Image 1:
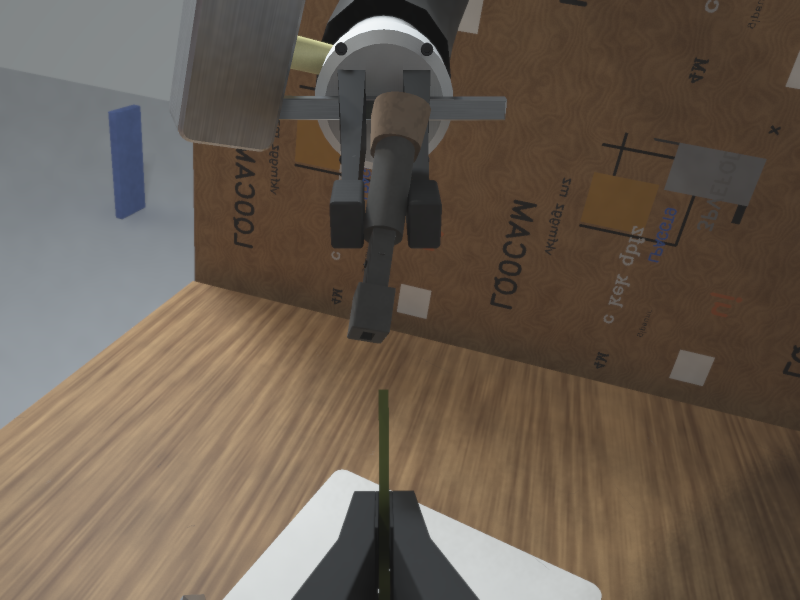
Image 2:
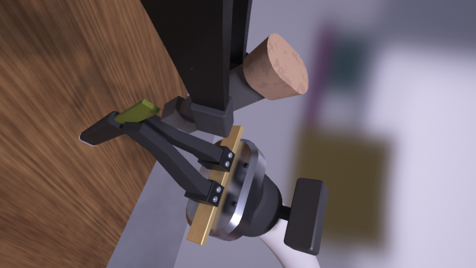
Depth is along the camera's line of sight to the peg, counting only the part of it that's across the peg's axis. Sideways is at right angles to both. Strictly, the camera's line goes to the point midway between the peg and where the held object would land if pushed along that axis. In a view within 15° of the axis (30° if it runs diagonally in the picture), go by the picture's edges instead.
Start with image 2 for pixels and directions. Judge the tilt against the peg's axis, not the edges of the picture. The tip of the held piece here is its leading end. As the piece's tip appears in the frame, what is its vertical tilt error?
Tip tilted down

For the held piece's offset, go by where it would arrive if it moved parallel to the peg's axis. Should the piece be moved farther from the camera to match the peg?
No

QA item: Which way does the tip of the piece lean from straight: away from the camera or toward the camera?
The tip leans 8° toward the camera.

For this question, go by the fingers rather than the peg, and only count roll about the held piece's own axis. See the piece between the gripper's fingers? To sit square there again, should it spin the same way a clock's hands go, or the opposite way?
It should spin the same way as a clock's hands, by 8°.

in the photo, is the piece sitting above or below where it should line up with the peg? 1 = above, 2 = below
2

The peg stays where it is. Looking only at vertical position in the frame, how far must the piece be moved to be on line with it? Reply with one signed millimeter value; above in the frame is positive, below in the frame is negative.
+10.4 mm

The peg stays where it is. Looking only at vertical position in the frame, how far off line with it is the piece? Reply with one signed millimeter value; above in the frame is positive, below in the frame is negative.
-10.4 mm

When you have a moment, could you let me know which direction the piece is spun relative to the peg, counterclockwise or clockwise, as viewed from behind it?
Counterclockwise
